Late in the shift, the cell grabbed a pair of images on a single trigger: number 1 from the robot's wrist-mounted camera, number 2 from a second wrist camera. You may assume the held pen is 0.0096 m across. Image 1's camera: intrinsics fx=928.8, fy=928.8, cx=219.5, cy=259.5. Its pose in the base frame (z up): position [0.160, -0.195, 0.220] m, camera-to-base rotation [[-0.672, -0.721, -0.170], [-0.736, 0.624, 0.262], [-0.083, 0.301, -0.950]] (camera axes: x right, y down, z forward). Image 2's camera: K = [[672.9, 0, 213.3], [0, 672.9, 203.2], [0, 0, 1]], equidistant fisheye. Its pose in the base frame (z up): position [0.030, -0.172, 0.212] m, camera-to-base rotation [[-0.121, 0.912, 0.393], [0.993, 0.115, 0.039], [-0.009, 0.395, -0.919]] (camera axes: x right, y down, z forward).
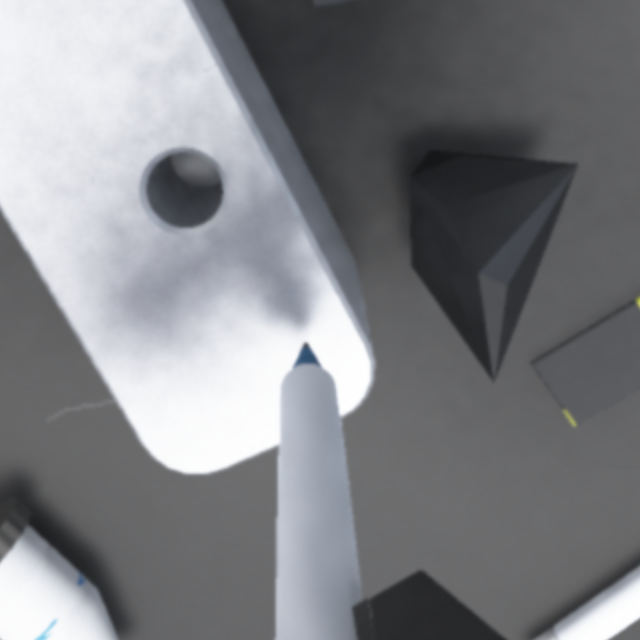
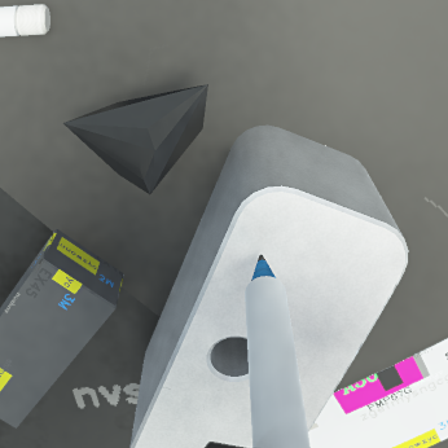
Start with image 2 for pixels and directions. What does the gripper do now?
Move the held pen 9 mm left and 35 mm to the far side. Then slide it straight in.
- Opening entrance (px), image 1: (184, 192)
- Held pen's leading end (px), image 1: (306, 343)
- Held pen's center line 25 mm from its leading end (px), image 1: (309, 405)
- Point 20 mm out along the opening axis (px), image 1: (169, 220)
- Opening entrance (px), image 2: (235, 359)
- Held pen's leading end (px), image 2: (261, 256)
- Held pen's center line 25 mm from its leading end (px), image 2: (266, 306)
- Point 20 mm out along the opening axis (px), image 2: (236, 404)
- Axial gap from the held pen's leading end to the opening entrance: 3 mm
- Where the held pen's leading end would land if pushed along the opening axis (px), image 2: (260, 250)
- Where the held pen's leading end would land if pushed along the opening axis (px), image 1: (306, 336)
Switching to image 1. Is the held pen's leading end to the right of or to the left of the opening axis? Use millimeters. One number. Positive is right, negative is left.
27
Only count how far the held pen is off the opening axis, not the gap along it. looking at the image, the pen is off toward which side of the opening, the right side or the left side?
the right side
